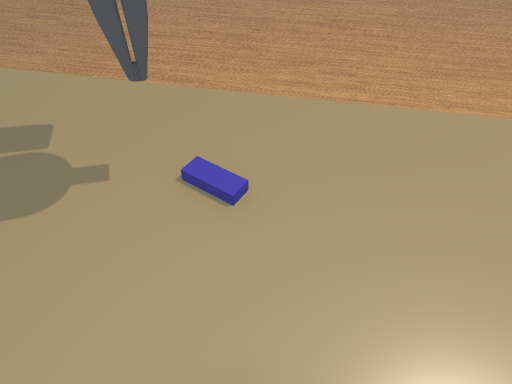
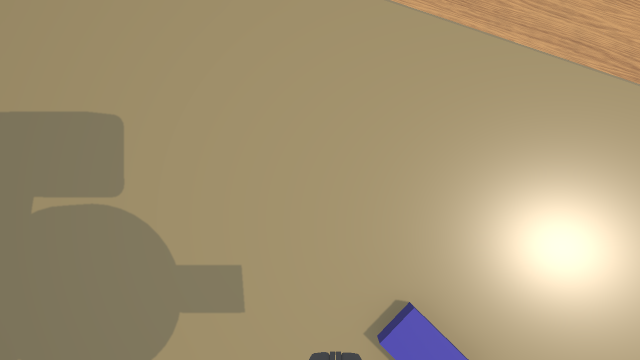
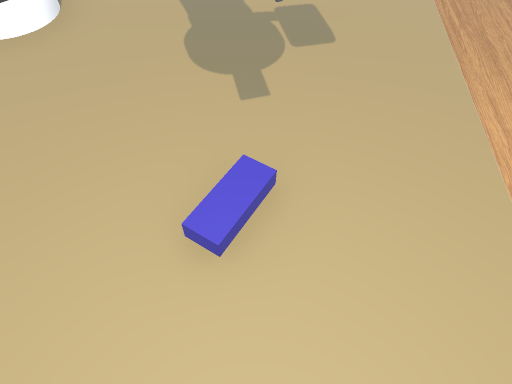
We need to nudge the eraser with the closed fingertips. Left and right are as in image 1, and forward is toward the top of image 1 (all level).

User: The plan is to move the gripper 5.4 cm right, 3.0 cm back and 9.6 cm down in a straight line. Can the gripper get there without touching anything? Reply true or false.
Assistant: false
